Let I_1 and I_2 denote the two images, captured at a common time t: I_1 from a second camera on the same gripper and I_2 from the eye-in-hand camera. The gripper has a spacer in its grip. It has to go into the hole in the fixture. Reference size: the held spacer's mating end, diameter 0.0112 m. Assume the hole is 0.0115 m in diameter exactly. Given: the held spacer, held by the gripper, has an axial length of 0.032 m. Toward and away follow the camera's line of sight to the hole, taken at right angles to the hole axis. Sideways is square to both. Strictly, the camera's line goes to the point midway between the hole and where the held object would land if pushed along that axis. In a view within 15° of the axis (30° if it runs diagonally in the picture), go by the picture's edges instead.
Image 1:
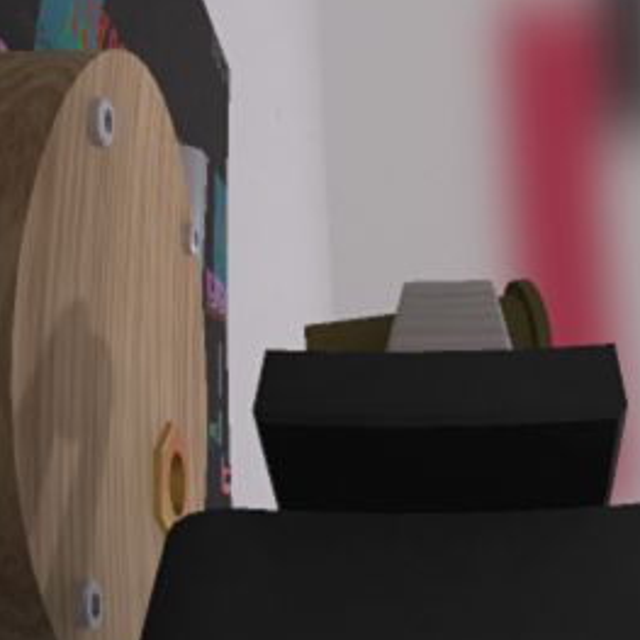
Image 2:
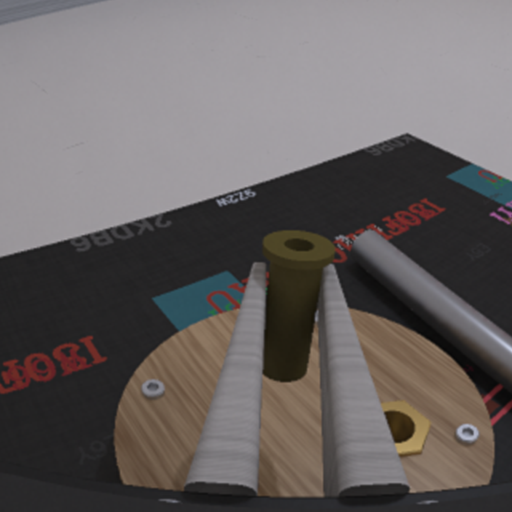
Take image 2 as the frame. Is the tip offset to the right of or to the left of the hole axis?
Left
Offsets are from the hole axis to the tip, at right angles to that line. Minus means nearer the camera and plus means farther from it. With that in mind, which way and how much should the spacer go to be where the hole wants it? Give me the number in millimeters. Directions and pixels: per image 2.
+7.3 mm
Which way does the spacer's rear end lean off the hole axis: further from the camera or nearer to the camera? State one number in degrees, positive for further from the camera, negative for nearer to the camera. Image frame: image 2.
11.1
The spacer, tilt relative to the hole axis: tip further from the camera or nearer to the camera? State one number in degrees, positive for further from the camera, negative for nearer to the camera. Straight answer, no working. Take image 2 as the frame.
-11.1
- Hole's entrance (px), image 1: [177, 483]
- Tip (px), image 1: [311, 364]
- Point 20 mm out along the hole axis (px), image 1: [299, 485]
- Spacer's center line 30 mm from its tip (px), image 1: [517, 331]
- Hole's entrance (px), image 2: [393, 426]
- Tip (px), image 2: [282, 367]
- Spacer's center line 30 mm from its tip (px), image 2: [297, 255]
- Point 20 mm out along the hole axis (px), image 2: [408, 378]
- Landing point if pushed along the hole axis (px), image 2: [276, 428]
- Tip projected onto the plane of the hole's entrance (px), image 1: [137, 363]
